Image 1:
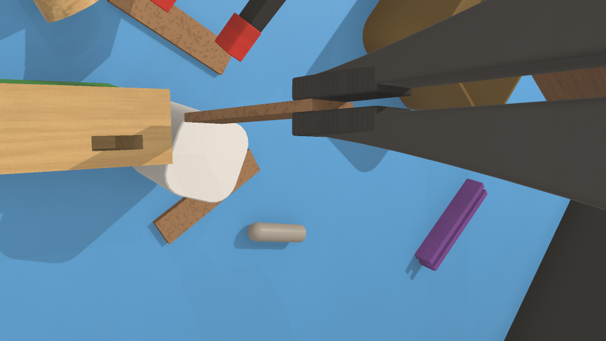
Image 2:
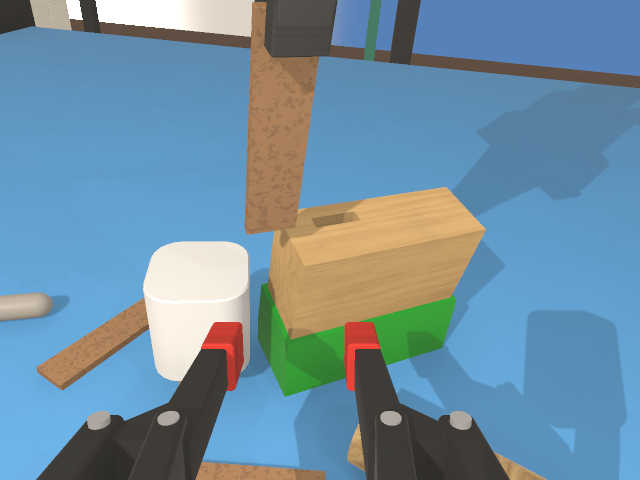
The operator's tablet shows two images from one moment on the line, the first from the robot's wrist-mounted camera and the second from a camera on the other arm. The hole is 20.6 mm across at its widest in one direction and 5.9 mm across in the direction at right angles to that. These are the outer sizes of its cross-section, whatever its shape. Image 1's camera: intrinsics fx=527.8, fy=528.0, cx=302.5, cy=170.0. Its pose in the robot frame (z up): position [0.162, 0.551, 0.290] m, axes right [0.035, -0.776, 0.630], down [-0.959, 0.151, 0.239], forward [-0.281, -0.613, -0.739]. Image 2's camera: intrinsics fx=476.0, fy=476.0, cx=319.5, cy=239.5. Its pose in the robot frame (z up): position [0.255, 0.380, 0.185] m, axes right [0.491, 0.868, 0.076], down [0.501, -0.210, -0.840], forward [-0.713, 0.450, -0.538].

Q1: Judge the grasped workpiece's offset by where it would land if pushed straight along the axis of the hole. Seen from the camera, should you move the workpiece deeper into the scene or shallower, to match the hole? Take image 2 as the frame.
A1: Deeper
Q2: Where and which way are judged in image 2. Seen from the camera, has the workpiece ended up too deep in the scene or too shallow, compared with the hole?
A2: Too shallow
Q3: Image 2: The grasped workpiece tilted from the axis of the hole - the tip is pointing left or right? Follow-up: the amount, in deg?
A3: Right, 1 degree
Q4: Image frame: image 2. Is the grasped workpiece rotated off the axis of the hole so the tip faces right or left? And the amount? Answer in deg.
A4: Right, 1 degree
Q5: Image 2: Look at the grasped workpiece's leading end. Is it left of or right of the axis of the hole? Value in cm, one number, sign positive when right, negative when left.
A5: -2.47
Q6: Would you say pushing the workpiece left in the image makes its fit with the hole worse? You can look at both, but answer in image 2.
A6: Yes
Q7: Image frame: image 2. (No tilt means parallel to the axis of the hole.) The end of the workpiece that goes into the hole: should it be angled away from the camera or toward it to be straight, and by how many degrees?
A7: Toward the camera, 2°
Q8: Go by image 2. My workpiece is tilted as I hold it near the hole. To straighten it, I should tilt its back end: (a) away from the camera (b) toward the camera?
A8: a
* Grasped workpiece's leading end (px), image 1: [203, 118]
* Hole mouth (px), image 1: [118, 142]
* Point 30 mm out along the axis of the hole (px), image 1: [149, 143]
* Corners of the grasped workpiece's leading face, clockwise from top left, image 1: [184, 113], [222, 115], [222, 123], [184, 122]
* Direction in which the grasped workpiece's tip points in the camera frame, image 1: [-0.66, -0.03, 0.75]
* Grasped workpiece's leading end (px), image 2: [270, 228]
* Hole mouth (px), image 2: [335, 219]
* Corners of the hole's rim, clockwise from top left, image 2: [310, 218], [354, 211], [360, 220], [316, 227]
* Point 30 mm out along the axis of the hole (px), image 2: [349, 159]
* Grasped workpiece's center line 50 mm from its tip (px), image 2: [280, 105]
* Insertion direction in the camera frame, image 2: [-0.15, 0.72, 0.67]
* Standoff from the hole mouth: 1.01 cm
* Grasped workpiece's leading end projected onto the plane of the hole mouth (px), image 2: [268, 247]
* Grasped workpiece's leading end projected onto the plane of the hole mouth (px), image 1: [192, 119]
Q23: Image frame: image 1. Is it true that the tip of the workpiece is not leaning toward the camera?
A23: No
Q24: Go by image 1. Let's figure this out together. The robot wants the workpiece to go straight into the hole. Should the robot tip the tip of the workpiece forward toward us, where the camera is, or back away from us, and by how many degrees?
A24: Back away from us, 2 degrees.
